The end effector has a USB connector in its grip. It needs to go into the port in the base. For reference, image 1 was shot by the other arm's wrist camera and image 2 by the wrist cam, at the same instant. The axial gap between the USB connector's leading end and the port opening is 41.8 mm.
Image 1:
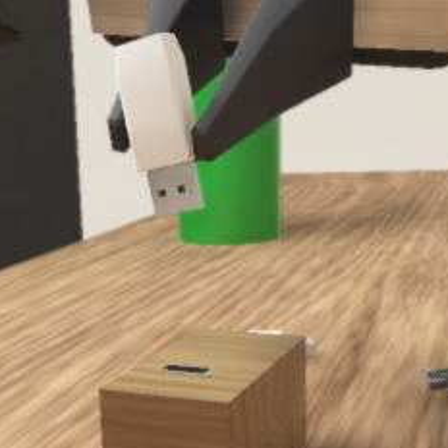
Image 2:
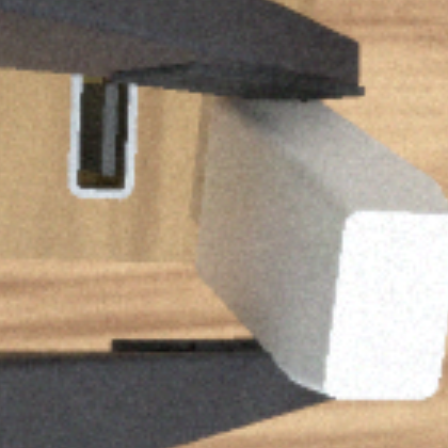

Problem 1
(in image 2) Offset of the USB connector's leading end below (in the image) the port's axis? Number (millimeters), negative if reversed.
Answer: 0

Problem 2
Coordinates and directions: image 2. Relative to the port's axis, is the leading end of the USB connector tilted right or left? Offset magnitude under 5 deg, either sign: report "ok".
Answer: ok

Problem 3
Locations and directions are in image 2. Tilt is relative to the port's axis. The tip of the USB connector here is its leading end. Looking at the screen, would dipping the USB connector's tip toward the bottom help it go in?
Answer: Yes

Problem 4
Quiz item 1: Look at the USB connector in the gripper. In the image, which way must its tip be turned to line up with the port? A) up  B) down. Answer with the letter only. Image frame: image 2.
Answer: B

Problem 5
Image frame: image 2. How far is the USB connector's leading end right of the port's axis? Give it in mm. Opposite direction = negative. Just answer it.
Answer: 0
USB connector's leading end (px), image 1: x=179, y=212
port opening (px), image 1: x=185, y=369
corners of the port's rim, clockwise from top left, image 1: x=159, y=369, x=167, y=364, x=211, y=368, x=204, y=374
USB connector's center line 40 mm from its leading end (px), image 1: x=147, y=54
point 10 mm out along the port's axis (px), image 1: x=184, y=332
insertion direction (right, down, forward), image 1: [0.06, 0.97, 0.24]
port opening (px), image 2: x=103, y=130
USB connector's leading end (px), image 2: x=220, y=153
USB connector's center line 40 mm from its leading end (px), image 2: x=375, y=291
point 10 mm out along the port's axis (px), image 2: x=127, y=134
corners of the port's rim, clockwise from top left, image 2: x=81, y=68, x=130, y=71, x=124, y=190, x=76, y=188
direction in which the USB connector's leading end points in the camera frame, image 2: [-0.39, -0.31, 0.87]
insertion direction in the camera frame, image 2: [-0.42, -0.13, 0.90]
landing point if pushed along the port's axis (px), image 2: x=103, y=132
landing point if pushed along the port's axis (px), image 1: x=184, y=369
